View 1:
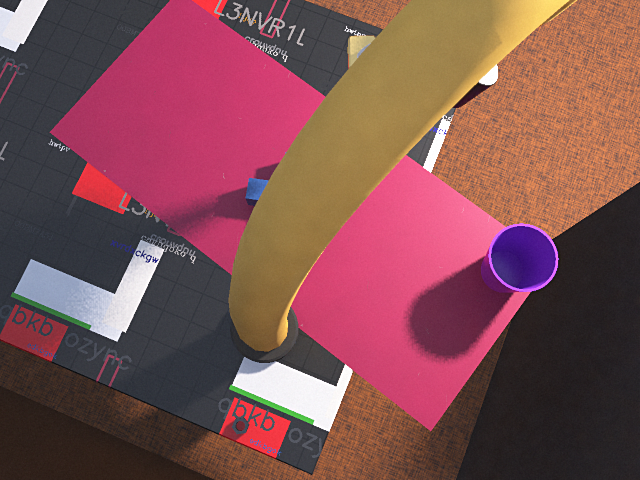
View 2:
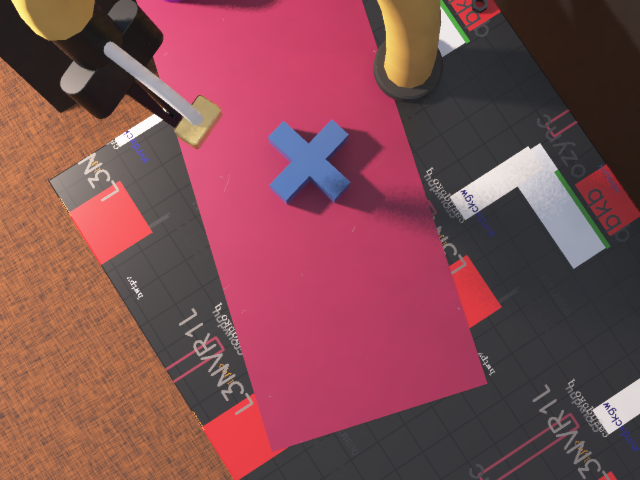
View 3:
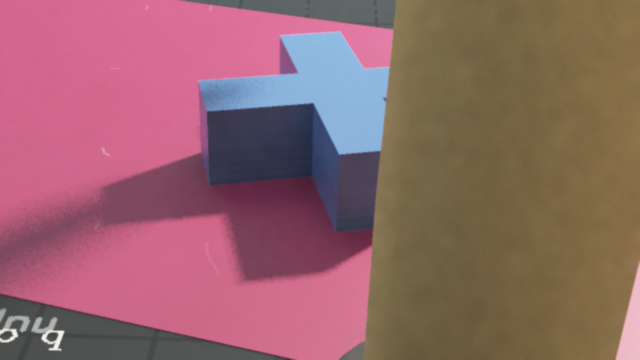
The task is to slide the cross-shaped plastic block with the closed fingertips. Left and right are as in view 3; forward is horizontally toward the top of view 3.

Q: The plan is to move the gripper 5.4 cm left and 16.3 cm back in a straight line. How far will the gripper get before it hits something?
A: All the way
